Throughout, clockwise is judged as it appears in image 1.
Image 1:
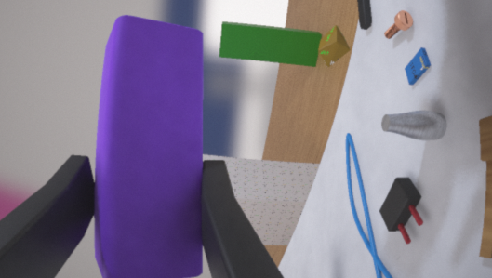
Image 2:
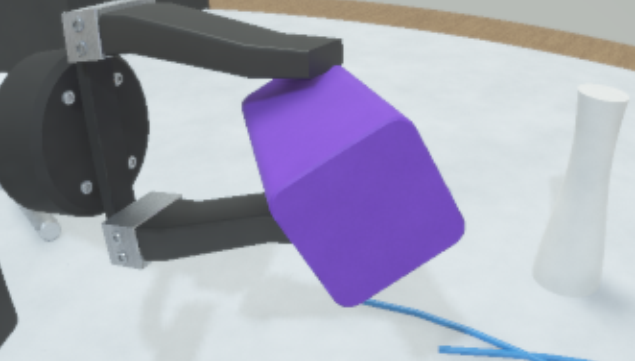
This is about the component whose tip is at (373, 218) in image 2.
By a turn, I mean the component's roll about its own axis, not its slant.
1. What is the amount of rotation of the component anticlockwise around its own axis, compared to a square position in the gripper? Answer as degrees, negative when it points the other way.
-26
